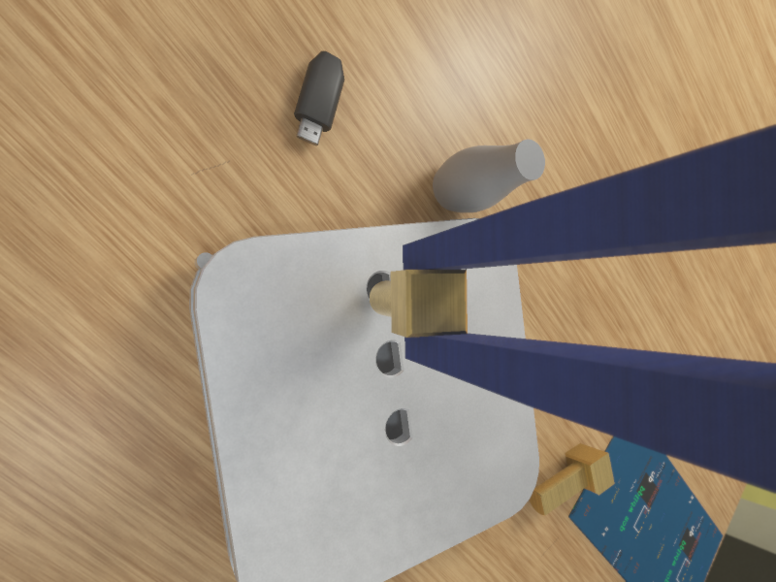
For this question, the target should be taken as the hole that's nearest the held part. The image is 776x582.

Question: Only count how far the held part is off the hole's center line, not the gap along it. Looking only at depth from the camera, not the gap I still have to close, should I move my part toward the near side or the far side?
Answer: Toward the far side.
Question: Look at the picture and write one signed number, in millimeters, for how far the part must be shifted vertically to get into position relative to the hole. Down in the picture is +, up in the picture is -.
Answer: -3.0 mm
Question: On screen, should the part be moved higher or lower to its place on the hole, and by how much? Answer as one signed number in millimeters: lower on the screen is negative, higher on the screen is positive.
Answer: +3.0 mm
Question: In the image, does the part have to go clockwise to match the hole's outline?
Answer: No.
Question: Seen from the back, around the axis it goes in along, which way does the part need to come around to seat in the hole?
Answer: Counterclockwise
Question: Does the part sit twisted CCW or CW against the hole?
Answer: It sits twisted 7° CW.
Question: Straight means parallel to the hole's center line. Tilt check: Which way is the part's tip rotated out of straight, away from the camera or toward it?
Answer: The tip is rotated 11° away from the camera.
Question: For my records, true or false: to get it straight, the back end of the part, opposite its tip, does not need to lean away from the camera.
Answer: False
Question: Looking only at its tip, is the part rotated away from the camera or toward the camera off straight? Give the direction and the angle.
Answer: Away from the camera, 11°
